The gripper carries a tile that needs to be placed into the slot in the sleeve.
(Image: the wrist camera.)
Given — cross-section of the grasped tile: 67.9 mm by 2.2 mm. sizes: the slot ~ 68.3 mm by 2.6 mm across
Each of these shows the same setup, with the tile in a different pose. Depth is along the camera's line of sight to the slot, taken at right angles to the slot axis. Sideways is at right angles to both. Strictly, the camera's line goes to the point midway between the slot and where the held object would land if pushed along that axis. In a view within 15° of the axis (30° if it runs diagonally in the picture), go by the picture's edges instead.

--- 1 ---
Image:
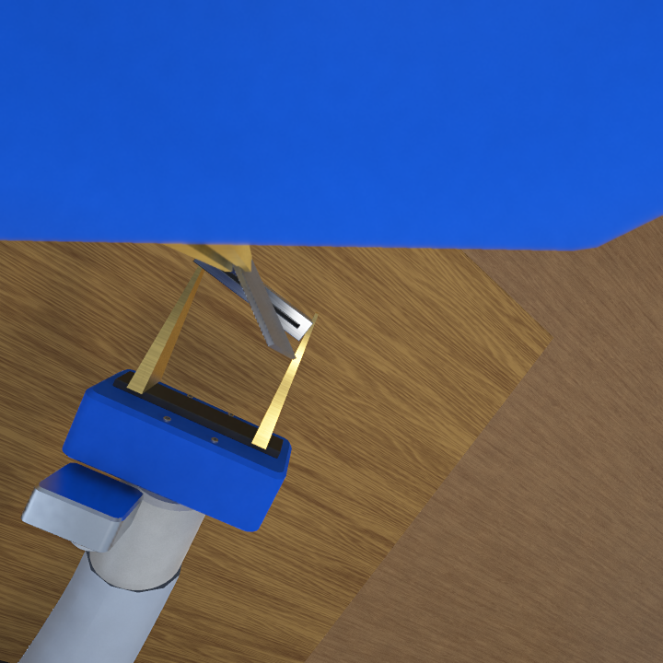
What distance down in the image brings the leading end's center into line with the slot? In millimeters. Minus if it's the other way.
-8.7
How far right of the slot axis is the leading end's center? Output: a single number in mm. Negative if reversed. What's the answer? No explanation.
11.3
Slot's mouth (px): (254, 292)
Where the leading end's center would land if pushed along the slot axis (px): (272, 307)

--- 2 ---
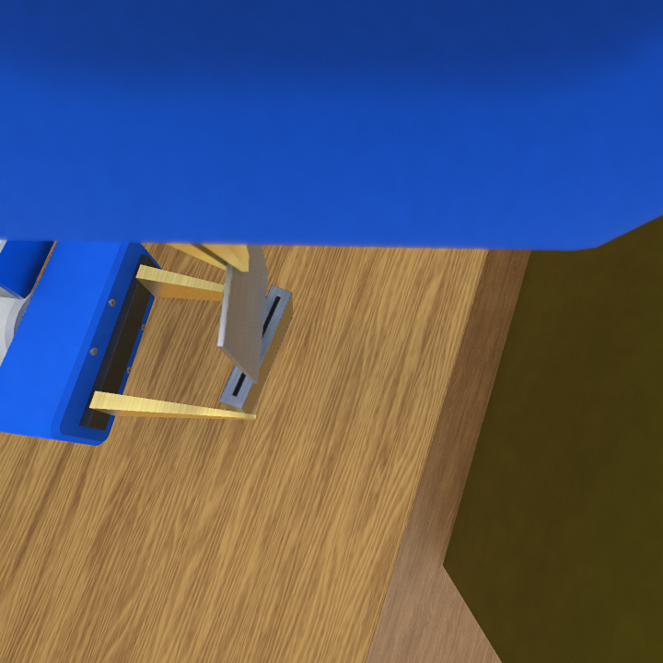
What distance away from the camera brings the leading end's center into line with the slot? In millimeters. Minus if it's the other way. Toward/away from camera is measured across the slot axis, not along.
-5.2
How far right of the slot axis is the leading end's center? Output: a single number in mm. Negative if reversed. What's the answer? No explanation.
4.8
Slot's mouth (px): (257, 343)
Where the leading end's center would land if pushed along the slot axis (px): (263, 333)

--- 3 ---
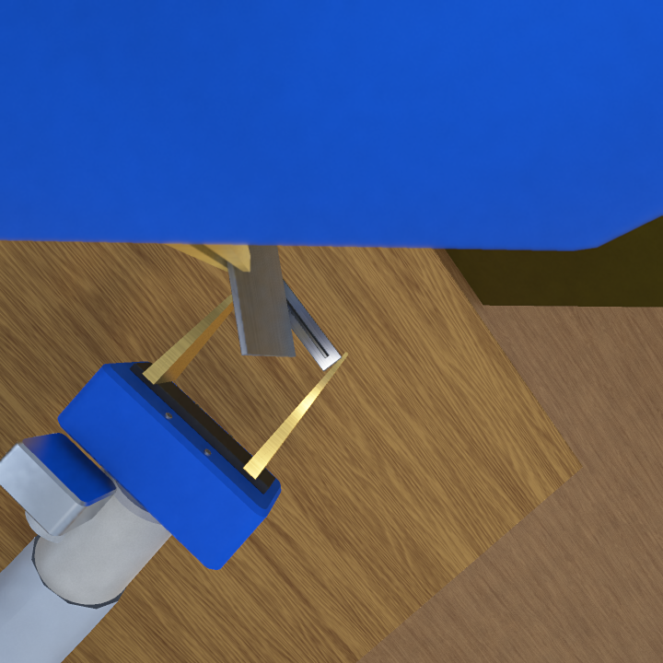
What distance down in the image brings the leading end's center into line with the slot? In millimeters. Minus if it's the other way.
5.5
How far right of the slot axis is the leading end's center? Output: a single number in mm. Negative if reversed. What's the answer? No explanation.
-4.8
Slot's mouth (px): (293, 312)
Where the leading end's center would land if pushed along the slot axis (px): (286, 303)

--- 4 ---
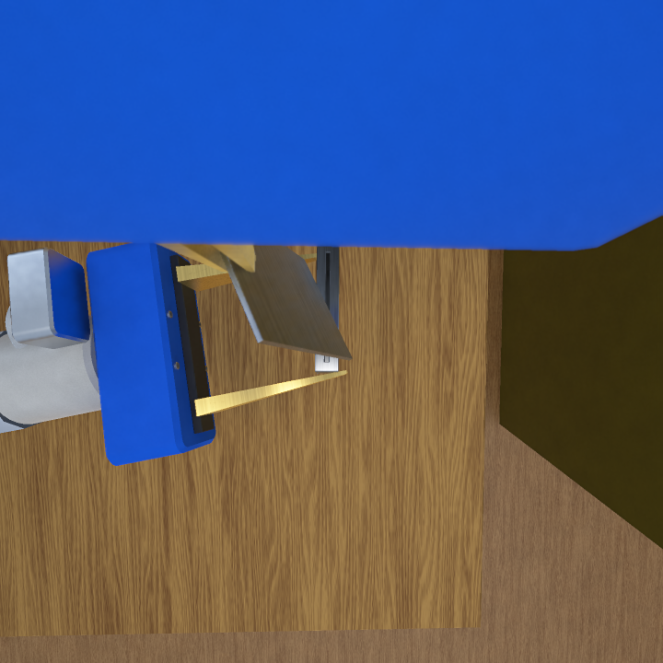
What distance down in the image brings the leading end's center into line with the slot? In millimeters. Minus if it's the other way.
-3.6
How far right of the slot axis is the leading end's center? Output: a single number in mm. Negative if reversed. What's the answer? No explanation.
-0.6
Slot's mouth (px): (327, 306)
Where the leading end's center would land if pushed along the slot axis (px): (326, 311)

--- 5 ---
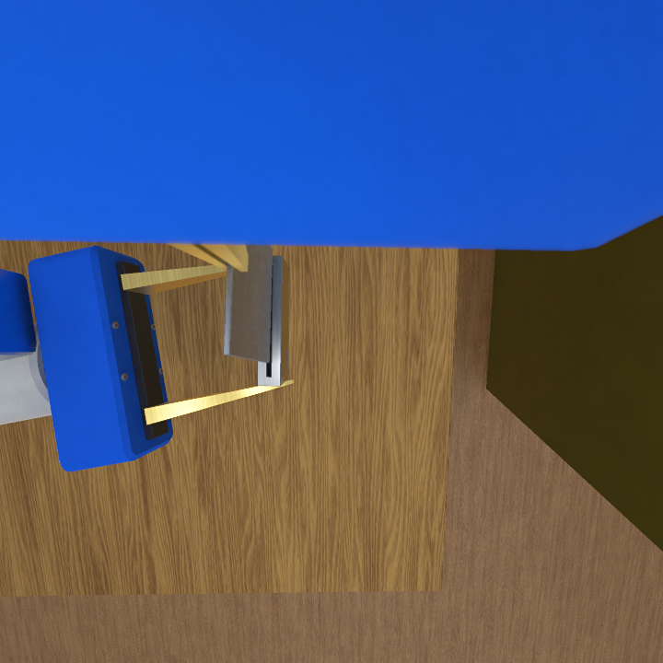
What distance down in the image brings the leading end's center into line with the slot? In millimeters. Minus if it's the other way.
8.6
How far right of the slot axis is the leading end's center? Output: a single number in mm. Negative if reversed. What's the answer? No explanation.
0.7
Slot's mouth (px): (269, 320)
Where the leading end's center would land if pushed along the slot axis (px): (270, 306)

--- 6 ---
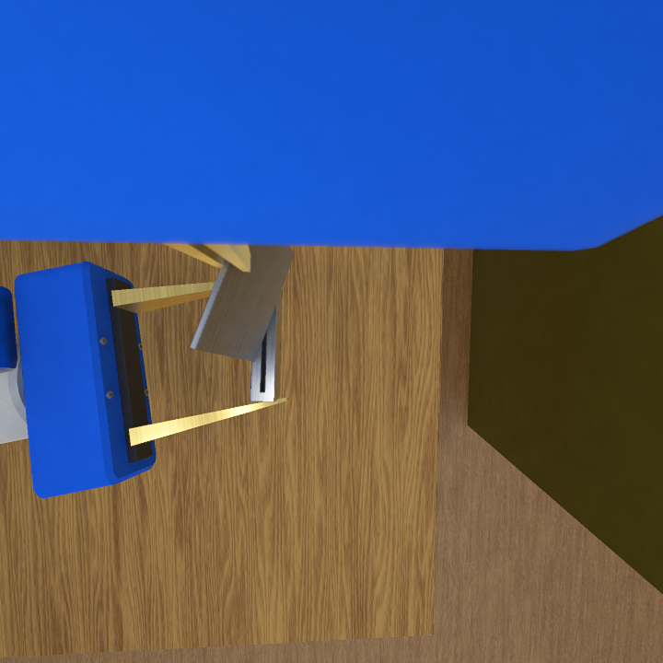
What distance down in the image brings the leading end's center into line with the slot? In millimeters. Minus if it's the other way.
15.9
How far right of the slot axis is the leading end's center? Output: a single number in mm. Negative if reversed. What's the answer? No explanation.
5.6
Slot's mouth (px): (264, 335)
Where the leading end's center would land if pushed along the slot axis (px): (274, 309)

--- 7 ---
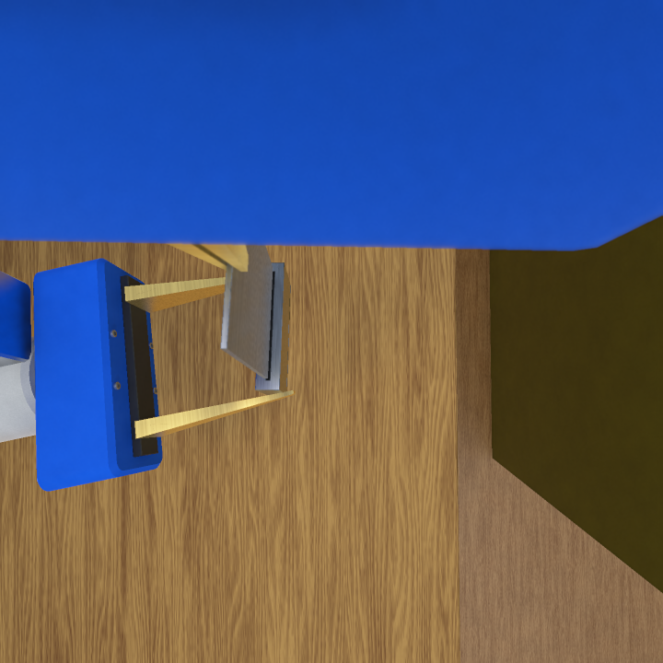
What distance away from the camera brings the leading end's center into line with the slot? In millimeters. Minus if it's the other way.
0.0
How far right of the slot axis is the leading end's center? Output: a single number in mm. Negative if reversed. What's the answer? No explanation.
0.0
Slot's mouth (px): (270, 323)
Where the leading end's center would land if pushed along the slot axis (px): (270, 323)

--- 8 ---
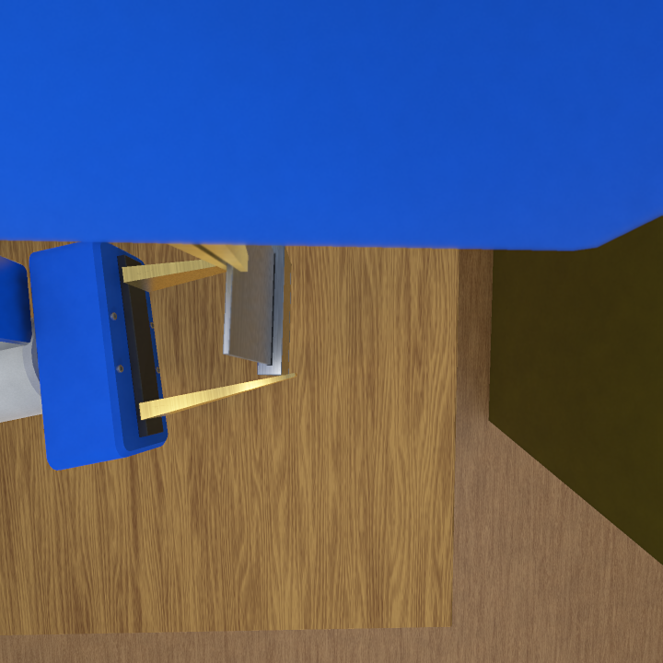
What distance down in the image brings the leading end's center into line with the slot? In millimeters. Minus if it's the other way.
0.0
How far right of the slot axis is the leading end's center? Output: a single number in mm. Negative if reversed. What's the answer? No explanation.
0.0
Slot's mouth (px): (271, 308)
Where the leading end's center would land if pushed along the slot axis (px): (271, 308)
